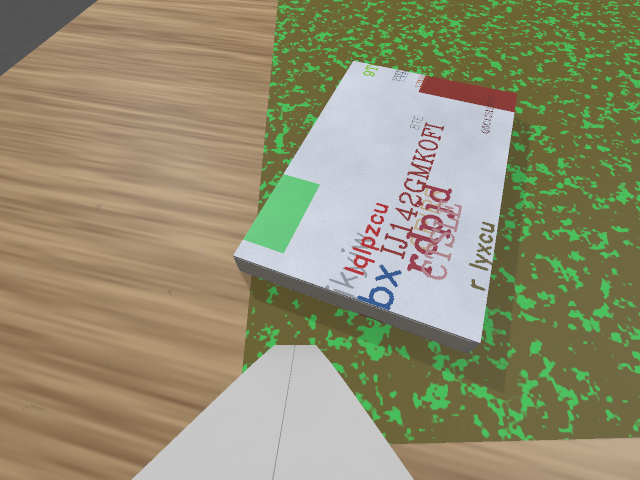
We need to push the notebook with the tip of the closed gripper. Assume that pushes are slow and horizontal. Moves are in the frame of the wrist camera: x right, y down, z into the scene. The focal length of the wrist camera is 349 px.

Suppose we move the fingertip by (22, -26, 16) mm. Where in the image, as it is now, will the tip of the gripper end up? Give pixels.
(357, 268)

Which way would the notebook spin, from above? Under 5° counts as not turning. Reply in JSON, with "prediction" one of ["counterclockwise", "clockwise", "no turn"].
{"prediction": "no turn"}

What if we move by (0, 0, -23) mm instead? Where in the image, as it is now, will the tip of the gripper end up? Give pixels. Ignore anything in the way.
(289, 379)
